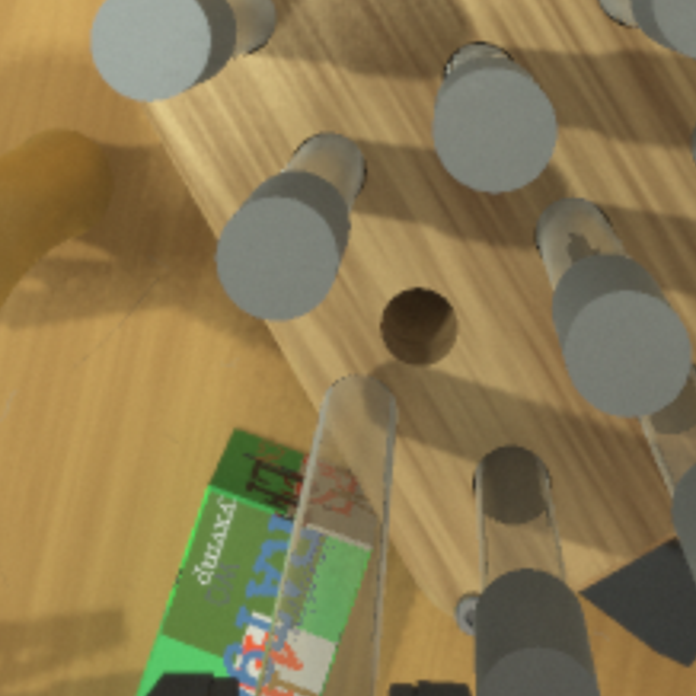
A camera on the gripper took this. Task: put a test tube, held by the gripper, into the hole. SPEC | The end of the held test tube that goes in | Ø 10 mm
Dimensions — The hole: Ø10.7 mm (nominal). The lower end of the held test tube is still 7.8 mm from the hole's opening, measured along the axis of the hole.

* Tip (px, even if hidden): x=359, y=409
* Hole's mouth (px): x=419, y=326
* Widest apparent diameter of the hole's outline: 79 px
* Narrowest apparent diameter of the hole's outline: 77 px
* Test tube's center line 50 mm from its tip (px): x=320, y=665
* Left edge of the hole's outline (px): x=380, y=320
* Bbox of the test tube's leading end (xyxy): [325, 375, 393, 442]
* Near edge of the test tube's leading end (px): x=364, y=375
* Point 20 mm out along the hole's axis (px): x=414, y=380
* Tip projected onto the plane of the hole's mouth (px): x=363, y=386
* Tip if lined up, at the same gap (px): x=417, y=346
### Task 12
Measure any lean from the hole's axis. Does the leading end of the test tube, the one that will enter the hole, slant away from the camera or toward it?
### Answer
toward
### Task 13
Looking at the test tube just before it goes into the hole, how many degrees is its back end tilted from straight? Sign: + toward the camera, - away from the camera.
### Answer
-3°
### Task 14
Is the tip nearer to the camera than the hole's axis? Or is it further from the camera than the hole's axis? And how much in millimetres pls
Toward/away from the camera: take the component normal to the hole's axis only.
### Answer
Further, 9 mm
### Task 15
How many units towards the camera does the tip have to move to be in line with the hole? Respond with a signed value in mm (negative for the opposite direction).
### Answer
9
